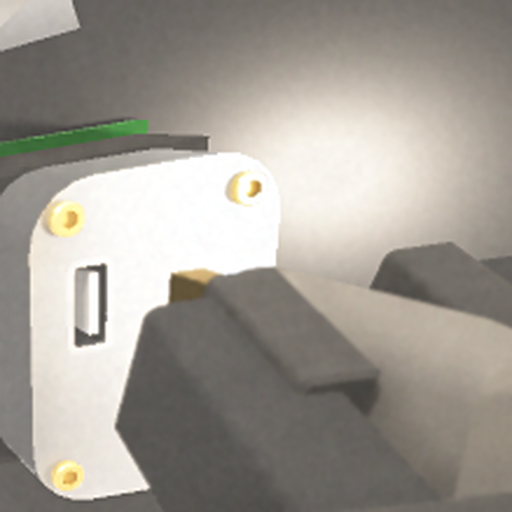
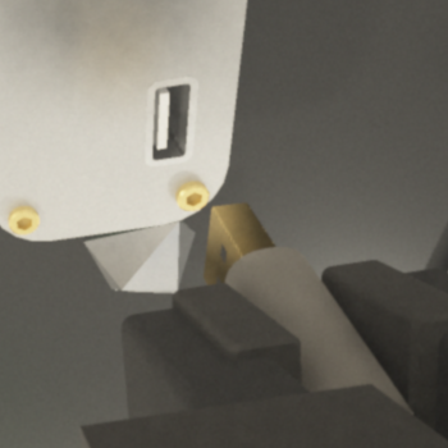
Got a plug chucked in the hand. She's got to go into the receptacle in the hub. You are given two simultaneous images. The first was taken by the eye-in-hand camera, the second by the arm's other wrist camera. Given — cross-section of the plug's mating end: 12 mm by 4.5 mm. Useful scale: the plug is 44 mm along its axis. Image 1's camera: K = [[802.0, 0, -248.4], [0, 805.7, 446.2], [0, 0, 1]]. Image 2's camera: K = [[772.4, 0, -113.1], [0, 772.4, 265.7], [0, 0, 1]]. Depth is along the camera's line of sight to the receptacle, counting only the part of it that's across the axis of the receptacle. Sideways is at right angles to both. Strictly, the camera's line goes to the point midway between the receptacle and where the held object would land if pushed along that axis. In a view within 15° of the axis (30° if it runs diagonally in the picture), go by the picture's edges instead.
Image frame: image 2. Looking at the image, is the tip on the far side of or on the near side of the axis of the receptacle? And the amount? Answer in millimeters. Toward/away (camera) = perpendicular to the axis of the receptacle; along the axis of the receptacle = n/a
Far side, 3.7 mm
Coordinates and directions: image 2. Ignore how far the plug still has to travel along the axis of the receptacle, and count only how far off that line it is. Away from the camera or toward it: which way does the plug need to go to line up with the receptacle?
toward
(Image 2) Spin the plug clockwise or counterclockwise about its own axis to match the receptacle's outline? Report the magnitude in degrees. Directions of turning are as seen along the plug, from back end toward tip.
Counterclockwise, 1 deg
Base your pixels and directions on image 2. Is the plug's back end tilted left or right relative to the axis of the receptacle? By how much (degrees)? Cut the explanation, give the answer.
0 deg
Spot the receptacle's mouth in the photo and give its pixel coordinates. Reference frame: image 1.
(90, 306)
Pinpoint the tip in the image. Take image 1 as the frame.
(182, 317)
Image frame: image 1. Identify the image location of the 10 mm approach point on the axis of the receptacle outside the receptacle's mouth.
(122, 321)
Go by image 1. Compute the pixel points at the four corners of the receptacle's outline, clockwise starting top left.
(74, 267), (107, 262), (106, 342), (73, 348)
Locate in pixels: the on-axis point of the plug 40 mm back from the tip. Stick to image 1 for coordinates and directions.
(470, 432)
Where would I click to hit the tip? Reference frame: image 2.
(224, 240)
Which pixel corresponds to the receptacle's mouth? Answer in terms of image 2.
(170, 123)
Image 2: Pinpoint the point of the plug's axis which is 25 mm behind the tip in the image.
(304, 380)
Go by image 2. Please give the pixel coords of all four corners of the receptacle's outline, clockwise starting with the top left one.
(154, 88), (190, 82), (185, 156), (151, 161)
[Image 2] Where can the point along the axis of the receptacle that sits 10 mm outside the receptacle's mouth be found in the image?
(190, 156)
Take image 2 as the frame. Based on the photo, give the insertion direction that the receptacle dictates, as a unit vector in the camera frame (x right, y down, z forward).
[0.00, -0.62, 0.78]
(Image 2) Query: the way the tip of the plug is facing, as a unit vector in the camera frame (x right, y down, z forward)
[0.00, -0.62, 0.78]
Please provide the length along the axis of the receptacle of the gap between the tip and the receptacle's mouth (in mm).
24.9 mm
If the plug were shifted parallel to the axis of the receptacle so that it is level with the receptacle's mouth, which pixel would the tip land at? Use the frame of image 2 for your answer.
(169, 146)
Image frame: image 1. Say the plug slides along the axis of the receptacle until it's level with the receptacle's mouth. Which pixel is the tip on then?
(90, 279)
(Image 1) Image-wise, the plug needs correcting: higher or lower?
Lower
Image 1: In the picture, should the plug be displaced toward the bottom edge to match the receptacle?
Yes
